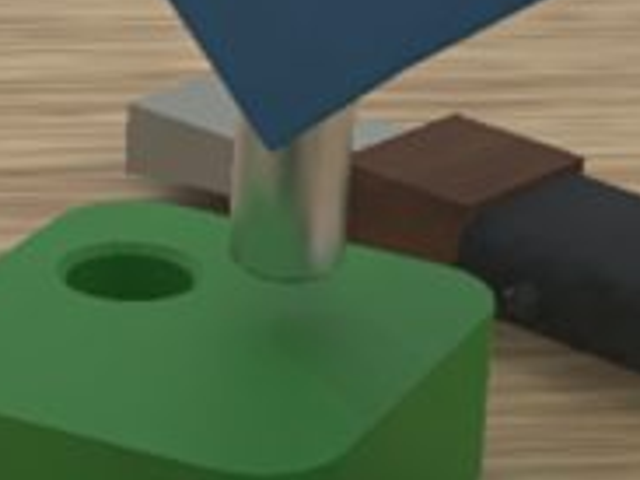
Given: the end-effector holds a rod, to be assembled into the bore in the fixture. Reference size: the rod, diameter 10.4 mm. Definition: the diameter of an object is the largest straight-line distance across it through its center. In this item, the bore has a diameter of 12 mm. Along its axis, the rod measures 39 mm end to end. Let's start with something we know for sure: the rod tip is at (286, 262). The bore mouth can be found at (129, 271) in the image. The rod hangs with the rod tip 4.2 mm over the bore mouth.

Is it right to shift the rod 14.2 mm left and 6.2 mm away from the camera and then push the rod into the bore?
No. Swing the rod's top 3° away from the camera, pivoting on its lower end. Then make that move, and push it straight in.
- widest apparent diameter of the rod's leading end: 96 px
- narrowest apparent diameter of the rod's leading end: 42 px
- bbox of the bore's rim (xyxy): [65, 245, 194, 297]
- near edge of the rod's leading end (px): (286, 283)
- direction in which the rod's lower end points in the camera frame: [-0.06, 0.91, 0.42]
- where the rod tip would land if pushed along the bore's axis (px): (283, 304)
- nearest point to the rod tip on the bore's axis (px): (131, 229)
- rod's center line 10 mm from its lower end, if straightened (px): (291, 158)
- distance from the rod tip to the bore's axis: 15.5 mm
